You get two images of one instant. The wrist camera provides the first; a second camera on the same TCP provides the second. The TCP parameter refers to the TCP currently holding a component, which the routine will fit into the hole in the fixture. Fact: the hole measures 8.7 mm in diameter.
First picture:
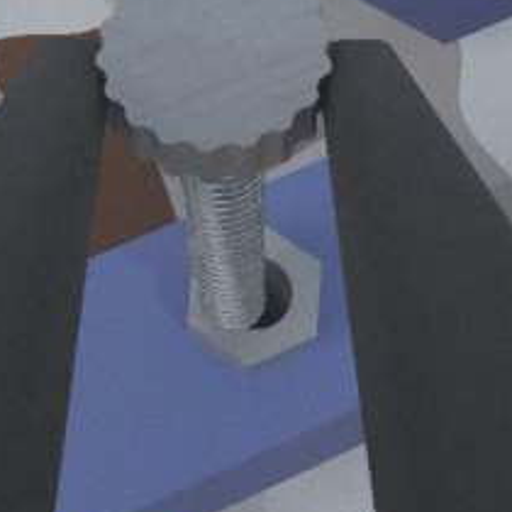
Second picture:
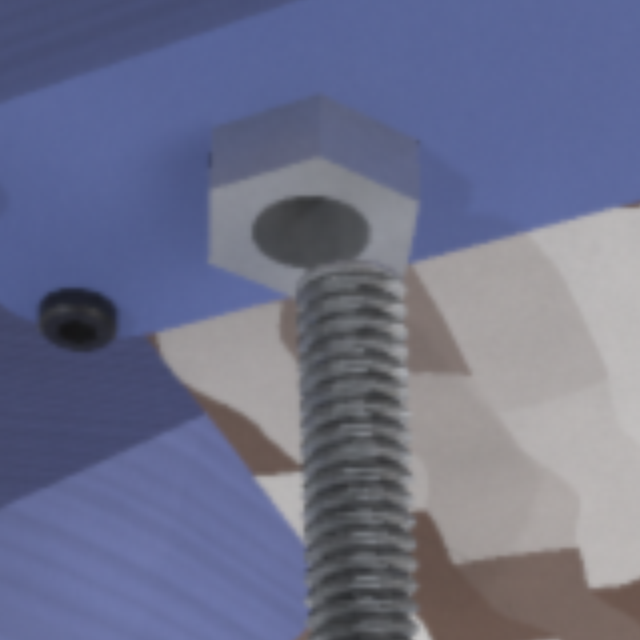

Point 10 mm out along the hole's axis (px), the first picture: (257, 268)

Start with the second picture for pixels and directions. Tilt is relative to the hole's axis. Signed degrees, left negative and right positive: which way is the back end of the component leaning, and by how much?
+2°

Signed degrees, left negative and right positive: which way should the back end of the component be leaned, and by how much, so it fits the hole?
-2°

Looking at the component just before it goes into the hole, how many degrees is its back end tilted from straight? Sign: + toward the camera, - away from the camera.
-8°

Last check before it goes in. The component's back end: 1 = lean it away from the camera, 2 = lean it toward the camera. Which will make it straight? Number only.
2
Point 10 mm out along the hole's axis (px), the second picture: (310, 354)
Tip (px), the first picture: (230, 299)
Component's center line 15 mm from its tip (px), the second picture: (357, 487)
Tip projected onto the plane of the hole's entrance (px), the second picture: (350, 212)

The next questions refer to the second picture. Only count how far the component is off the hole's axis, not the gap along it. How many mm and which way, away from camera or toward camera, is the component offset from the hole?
2.5 mm toward the camera.

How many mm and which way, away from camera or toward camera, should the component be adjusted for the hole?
2.5 mm away from the camera.
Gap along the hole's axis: 5.9 mm
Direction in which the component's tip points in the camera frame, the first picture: [0.04, 0.53, 0.85]
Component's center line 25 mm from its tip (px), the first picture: (223, 196)
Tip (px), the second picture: (350, 283)
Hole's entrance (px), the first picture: (255, 292)

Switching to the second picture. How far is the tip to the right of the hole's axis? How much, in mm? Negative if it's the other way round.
2.8

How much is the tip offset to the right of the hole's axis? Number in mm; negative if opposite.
2.8
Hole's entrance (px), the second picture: (311, 233)
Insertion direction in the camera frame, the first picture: [0.01, 0.41, 0.91]
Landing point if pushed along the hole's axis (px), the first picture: (230, 313)

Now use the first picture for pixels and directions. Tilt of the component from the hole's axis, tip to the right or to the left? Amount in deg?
Right, 3°

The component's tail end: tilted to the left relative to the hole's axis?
Yes
